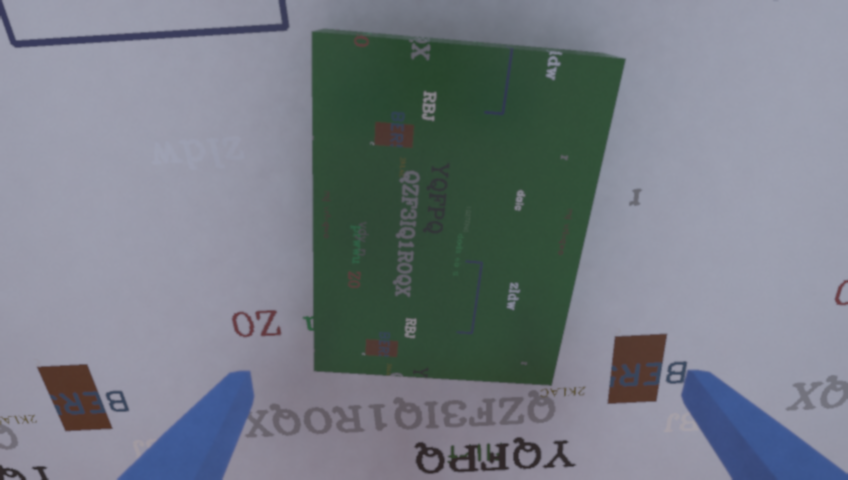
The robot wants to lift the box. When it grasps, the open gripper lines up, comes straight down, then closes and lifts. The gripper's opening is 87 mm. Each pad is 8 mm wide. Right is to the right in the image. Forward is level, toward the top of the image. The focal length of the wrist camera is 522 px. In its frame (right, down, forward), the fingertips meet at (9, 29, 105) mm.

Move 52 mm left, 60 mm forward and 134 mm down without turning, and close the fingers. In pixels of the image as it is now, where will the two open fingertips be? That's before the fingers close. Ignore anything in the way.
(197, 31) and (421, 32)

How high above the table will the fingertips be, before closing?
22 mm

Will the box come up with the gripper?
No
